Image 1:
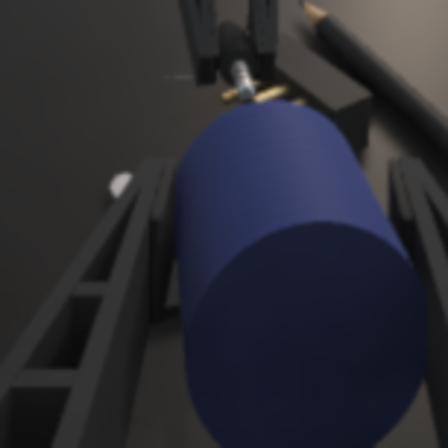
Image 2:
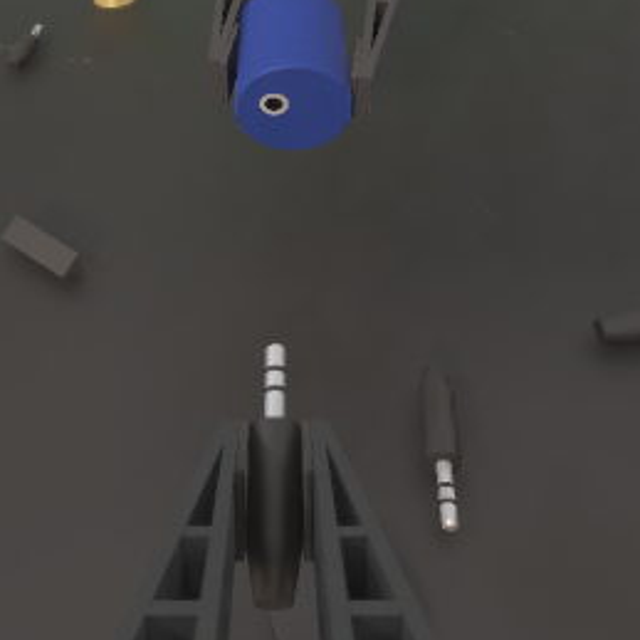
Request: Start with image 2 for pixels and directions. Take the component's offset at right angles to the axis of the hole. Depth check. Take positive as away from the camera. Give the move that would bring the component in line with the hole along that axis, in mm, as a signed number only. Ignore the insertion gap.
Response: -9.7
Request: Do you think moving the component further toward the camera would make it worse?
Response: No
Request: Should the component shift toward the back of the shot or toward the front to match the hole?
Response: Toward the front
